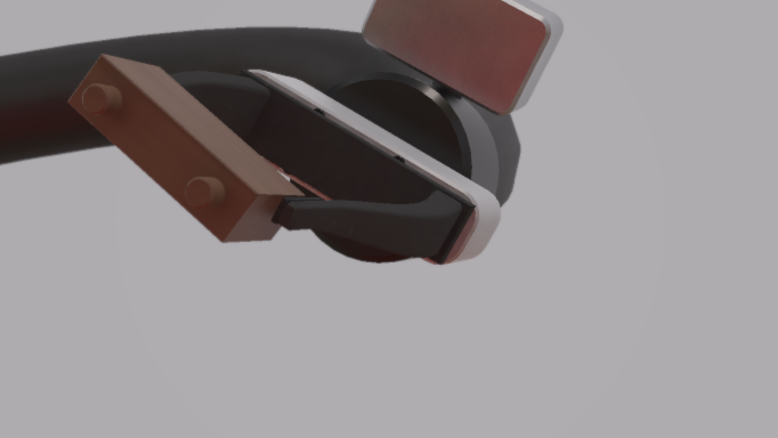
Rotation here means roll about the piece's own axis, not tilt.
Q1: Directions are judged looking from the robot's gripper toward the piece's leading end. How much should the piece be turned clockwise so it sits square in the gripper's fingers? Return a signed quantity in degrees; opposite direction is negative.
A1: 9
